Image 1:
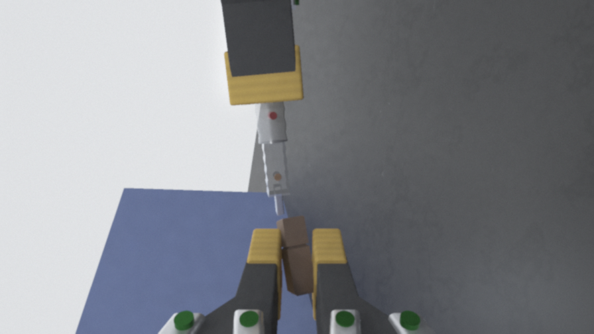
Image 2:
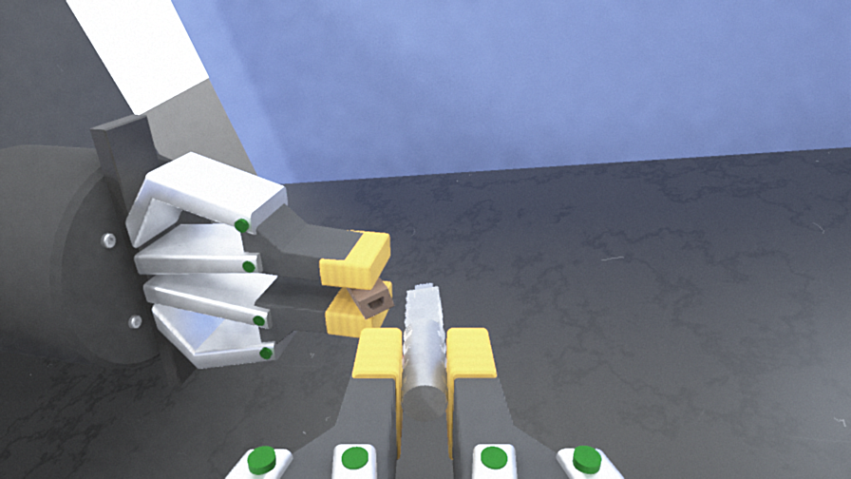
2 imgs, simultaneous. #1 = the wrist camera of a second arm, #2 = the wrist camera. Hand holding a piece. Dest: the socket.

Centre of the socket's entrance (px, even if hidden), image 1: (289, 218)
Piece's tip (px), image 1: (280, 213)
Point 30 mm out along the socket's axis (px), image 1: (275, 135)
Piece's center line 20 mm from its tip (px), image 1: (275, 163)
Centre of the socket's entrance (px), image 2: (376, 303)
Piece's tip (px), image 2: (424, 287)
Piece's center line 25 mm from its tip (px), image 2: (424, 329)
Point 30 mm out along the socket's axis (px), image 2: (407, 345)
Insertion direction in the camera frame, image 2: [-0.36, -0.27, 0.89]
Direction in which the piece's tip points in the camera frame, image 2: [0.00, -0.38, 0.93]
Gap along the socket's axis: 3 mm
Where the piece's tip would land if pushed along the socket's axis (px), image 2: (420, 284)
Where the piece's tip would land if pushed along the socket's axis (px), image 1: (281, 221)

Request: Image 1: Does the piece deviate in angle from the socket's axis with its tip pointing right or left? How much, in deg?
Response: 4° left

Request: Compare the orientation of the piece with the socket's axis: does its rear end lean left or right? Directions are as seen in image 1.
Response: Right

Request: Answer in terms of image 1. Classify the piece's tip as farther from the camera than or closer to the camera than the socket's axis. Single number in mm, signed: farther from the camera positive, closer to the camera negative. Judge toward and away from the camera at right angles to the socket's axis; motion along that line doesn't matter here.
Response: +16

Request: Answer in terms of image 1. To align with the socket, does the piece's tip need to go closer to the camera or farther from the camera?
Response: Closer

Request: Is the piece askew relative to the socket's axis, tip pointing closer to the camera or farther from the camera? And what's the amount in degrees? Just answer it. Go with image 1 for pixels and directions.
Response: 22° farther

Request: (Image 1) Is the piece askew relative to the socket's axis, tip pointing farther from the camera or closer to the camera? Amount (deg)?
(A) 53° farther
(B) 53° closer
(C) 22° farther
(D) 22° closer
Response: C
